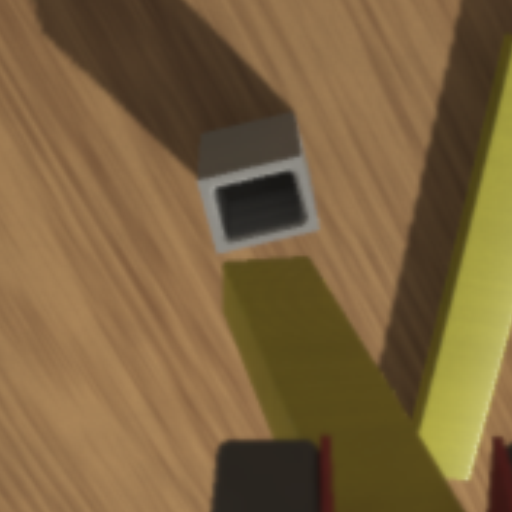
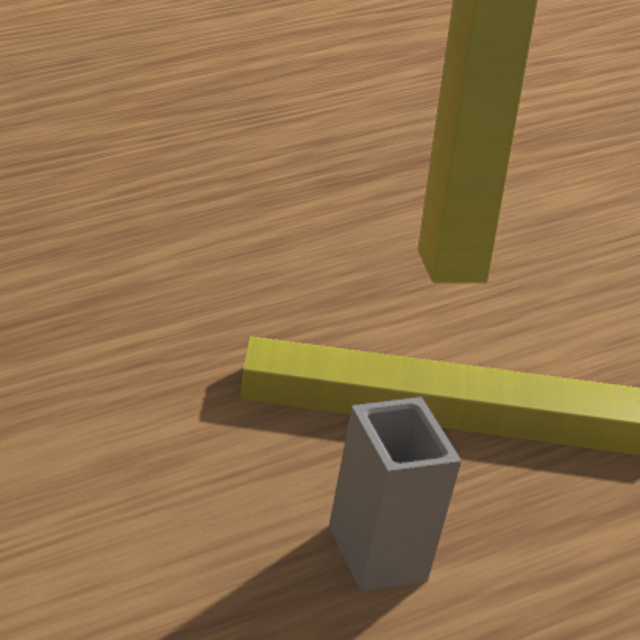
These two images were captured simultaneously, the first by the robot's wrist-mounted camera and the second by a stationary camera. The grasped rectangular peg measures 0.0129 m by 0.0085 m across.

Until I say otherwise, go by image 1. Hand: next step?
Swing the grasped rectangular peg's rear end 8° left, pivoting on its tip. Twist it 13° counterclockwise, as seen from its rear end. Shift the grasped rectangular peg 0.5 mm left and 1.3 mm toward the camera. Then guide it straight in.
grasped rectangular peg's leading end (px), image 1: [266, 286]
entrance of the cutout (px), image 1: [258, 205]
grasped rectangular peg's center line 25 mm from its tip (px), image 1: [299, 350]
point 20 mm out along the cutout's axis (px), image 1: [260, 245]
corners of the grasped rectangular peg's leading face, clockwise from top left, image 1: [221, 261], [311, 255], [311, 311], [223, 317]
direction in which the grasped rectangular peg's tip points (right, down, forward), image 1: [-0.17, -0.50, 0.85]
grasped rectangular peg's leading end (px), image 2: [451, 265]
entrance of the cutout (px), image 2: [405, 432]
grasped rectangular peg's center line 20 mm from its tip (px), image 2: [471, 141]
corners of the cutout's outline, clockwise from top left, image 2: [366, 411], [415, 405], [446, 454], [394, 461]
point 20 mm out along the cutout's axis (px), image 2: [427, 340]
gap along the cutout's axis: 34.2 mm
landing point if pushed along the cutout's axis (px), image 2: [412, 430]
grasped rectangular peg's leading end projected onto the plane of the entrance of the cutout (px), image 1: [262, 212]

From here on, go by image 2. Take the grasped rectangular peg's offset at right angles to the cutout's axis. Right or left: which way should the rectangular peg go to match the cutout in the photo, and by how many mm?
Left, 1.0 mm

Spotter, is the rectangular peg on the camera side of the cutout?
No

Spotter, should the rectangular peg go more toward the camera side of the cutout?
Yes
